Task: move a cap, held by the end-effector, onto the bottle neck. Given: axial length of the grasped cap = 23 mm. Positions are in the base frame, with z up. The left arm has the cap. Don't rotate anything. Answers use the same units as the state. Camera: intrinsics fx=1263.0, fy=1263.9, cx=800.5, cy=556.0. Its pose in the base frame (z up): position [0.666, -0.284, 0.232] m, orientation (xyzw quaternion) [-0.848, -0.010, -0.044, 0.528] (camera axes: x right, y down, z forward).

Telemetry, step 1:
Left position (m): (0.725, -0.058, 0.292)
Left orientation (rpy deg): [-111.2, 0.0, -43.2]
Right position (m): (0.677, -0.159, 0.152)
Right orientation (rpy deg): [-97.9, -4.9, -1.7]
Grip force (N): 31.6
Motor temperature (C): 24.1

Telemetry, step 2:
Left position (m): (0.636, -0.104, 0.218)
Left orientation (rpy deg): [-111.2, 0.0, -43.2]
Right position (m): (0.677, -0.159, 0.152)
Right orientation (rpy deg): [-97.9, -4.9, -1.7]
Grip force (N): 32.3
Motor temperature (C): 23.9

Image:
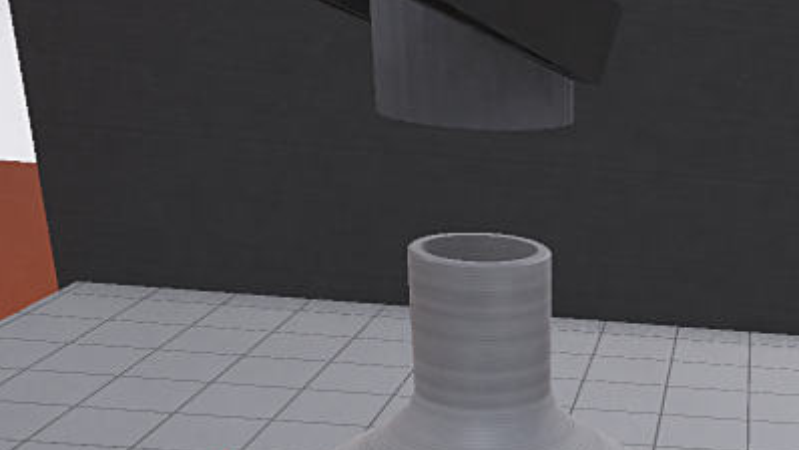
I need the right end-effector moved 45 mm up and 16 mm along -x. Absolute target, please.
(0.661, -0.159, 0.197)

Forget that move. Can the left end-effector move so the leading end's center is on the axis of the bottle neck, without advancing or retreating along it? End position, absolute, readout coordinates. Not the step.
(0.636, -0.104, 0.218)
